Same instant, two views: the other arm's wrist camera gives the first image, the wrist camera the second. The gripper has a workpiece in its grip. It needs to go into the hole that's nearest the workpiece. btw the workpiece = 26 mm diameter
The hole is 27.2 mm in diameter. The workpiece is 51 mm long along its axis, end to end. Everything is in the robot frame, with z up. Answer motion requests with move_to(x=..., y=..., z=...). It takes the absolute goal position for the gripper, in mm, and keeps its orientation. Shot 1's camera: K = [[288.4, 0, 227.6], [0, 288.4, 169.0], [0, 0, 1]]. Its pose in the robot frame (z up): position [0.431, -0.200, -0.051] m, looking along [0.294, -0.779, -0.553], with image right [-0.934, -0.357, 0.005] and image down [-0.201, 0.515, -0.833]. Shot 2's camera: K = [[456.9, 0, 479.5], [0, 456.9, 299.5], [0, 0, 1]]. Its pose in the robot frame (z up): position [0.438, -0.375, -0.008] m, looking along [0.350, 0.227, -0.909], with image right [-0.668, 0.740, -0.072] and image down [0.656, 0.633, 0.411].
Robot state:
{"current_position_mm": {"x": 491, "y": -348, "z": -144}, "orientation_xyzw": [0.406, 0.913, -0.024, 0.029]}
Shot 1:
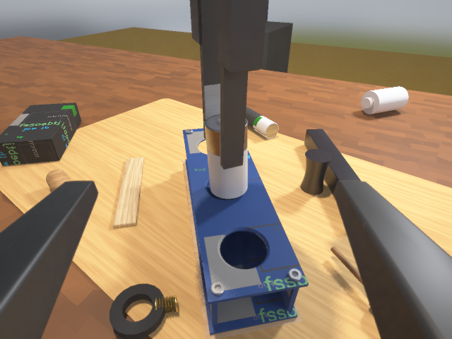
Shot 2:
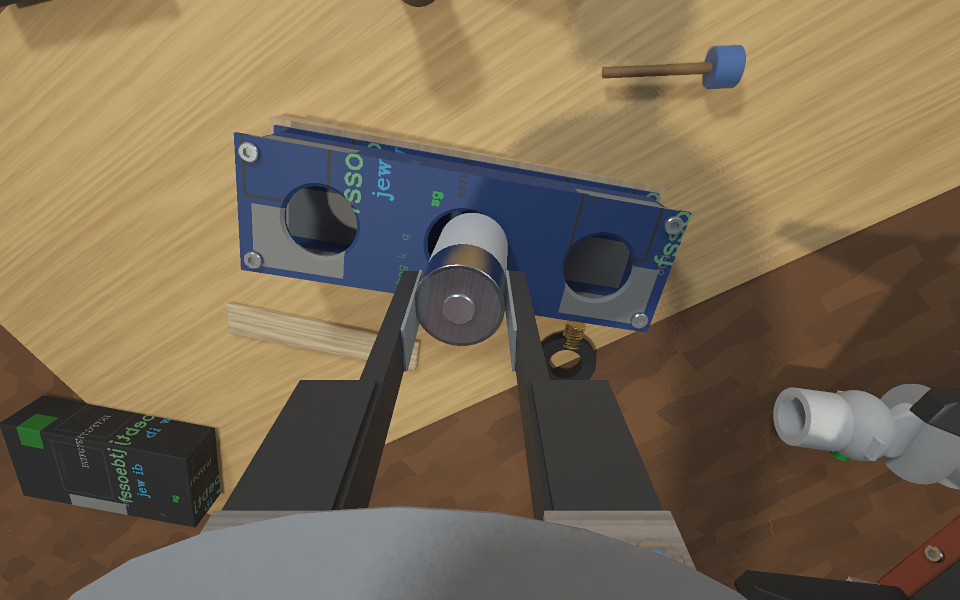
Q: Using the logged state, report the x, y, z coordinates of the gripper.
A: {"x": 491, "y": -348, "z": -144}

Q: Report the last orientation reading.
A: [0.406, 0.913, -0.024, 0.029]

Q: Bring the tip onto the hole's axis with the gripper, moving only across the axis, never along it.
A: move_to(x=494, y=-351, z=-144)
